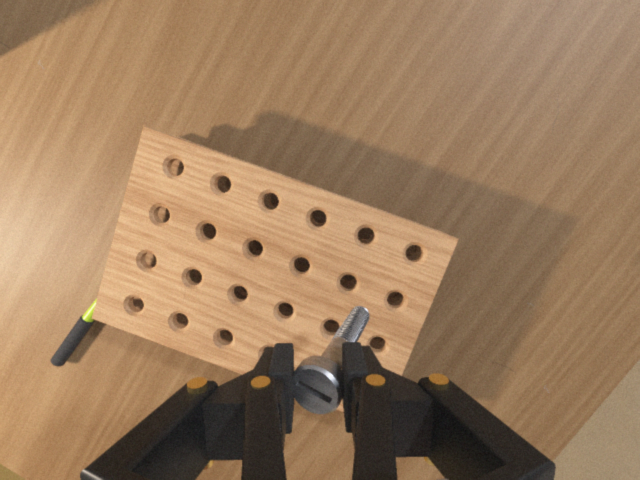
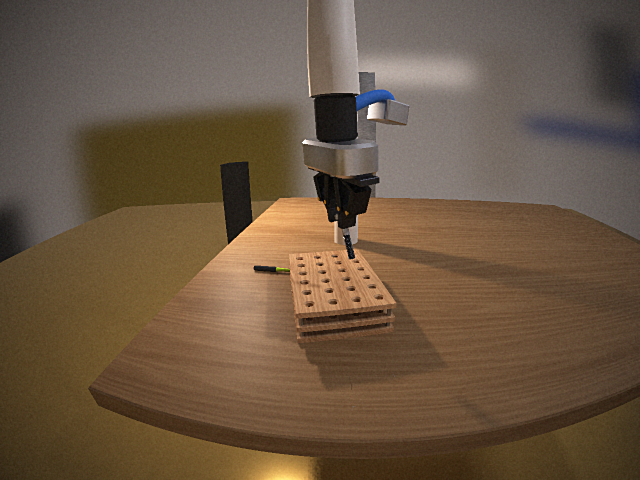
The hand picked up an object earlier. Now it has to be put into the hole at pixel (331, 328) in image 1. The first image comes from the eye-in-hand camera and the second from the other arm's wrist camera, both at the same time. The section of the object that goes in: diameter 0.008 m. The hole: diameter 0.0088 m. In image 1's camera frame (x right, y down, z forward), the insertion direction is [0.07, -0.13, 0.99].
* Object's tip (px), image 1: (360, 314)
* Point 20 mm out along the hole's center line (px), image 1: (329, 344)
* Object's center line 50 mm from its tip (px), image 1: (315, 389)
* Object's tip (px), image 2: (352, 258)
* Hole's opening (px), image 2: (329, 290)
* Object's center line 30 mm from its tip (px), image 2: (345, 231)
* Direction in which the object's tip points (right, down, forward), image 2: [0.24, 0.96, 0.11]
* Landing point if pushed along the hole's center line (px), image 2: (351, 290)
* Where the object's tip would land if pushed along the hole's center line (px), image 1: (357, 289)
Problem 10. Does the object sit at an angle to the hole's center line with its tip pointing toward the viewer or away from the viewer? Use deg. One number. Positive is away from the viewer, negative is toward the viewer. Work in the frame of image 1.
-6
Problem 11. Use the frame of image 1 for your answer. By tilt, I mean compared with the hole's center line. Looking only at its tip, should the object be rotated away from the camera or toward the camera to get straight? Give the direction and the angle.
Away from the camera, 6°
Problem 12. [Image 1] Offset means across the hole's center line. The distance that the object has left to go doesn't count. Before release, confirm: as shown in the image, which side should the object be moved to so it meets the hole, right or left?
Left
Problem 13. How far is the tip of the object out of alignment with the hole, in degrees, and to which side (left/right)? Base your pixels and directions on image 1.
16 degrees, right
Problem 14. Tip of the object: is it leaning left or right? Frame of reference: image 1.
Right.
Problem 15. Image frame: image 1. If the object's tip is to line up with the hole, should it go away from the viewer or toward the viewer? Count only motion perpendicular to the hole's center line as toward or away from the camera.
Away
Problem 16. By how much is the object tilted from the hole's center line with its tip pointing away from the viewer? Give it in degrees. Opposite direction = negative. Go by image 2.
-11
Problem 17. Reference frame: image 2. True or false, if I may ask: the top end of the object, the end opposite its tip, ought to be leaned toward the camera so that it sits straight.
True
